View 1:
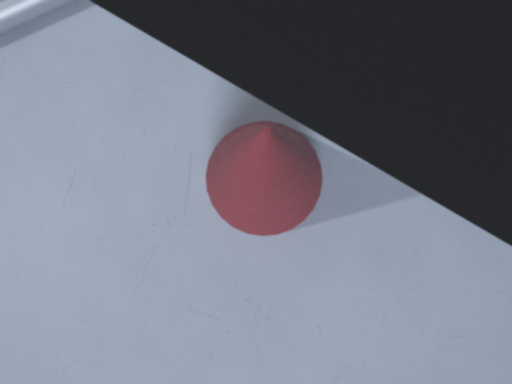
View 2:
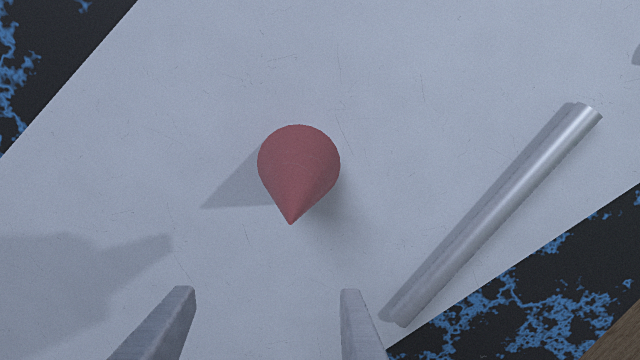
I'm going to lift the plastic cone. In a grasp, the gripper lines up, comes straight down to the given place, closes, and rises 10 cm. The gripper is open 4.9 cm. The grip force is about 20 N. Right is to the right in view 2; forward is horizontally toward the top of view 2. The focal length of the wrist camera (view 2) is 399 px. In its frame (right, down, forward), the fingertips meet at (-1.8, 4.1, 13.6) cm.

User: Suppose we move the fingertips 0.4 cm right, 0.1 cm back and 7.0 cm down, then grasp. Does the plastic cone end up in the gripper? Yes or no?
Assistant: Yes

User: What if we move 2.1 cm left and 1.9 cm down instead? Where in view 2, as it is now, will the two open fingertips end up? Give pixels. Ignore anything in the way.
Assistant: (156, 265) and (284, 268)

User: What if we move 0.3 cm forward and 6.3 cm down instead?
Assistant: (232, 209) and (333, 211)

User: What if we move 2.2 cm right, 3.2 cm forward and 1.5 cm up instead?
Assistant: (247, 239) and (425, 242)

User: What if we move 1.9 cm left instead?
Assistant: (138, 298) and (283, 301)
